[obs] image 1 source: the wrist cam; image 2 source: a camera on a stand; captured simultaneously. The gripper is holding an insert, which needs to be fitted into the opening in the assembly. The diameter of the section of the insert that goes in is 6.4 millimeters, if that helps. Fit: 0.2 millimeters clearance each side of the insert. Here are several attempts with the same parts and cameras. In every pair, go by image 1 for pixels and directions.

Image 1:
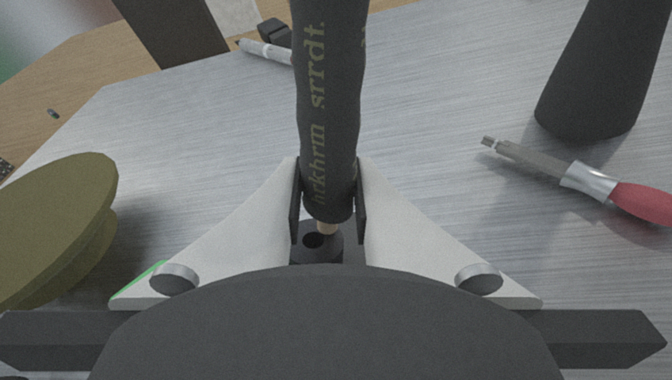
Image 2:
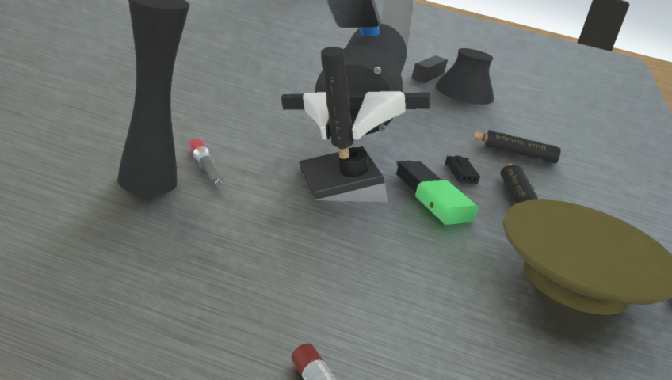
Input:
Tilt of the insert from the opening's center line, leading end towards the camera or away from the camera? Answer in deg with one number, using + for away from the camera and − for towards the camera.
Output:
1

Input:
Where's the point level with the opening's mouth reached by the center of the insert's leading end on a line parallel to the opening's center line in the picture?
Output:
[327, 229]

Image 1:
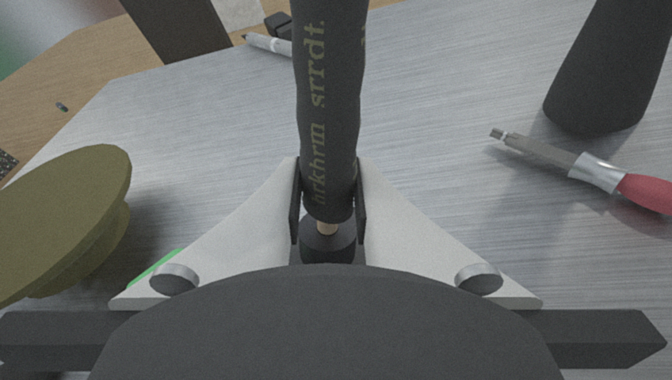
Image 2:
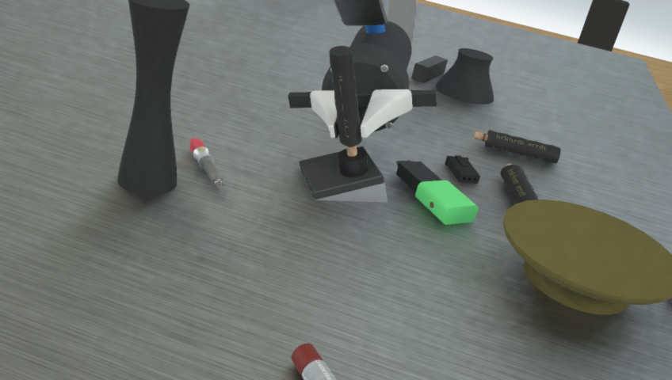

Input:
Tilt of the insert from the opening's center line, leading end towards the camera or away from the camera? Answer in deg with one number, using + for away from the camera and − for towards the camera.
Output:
0

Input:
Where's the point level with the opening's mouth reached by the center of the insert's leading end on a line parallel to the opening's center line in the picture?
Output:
[327, 227]

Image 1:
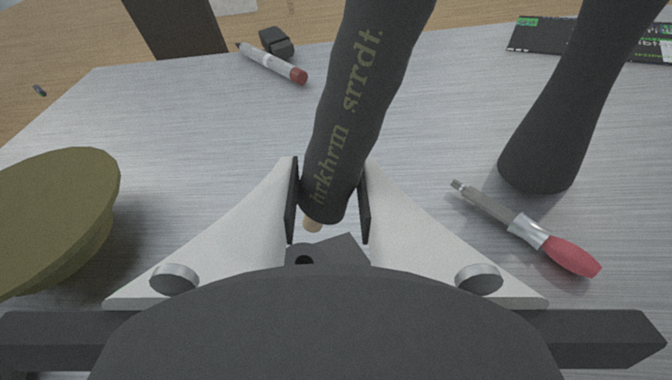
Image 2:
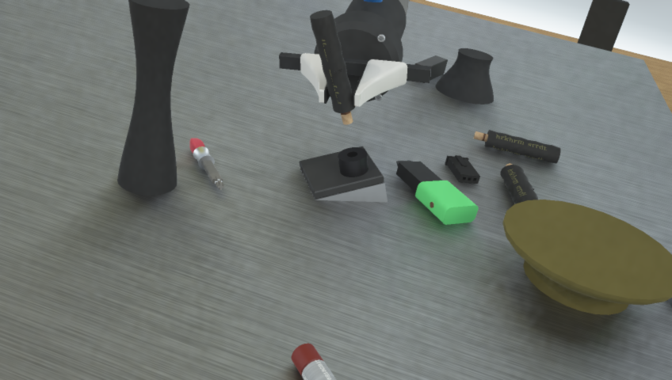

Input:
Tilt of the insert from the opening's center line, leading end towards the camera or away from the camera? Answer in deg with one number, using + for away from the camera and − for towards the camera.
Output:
0

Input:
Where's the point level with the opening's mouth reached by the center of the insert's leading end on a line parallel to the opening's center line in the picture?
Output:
[306, 266]

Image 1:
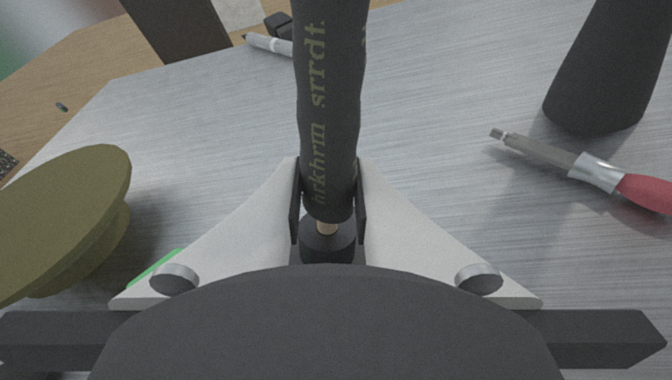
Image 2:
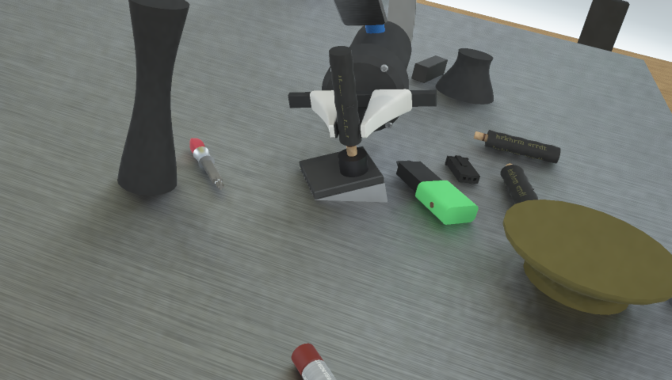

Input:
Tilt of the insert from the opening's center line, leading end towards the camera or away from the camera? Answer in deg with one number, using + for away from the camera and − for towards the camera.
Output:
0

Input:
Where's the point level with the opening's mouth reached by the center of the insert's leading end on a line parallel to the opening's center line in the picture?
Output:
[327, 227]

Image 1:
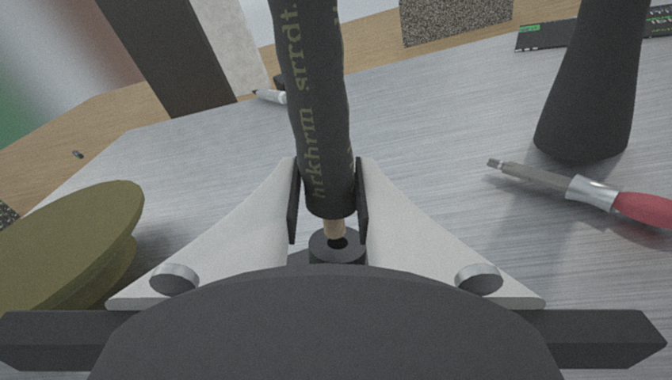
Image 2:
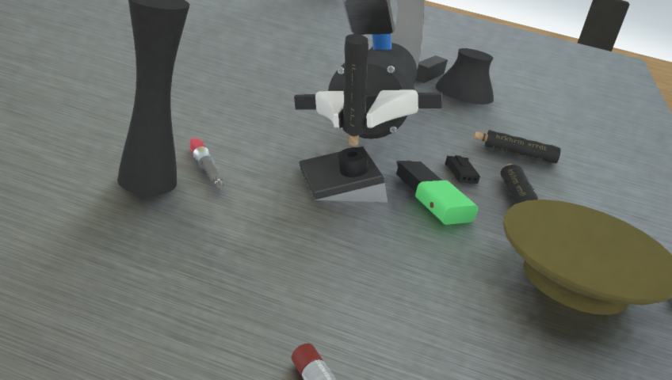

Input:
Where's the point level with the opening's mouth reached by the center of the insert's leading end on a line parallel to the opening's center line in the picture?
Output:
[335, 248]

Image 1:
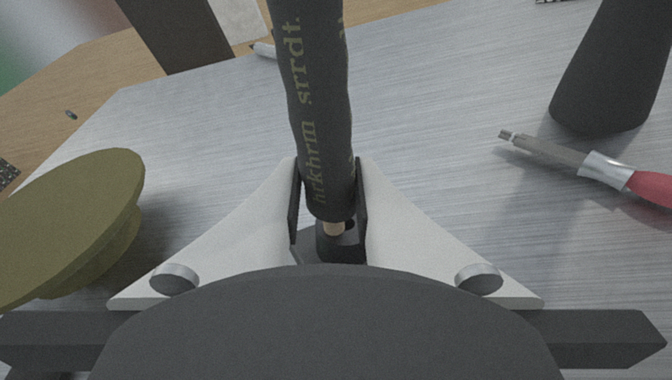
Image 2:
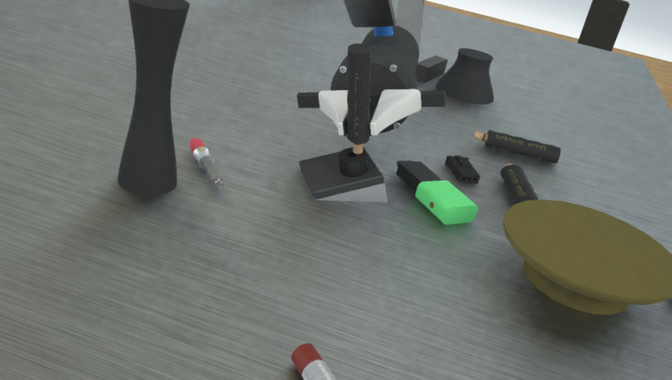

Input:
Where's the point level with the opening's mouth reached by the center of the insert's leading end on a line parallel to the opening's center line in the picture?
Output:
[334, 229]
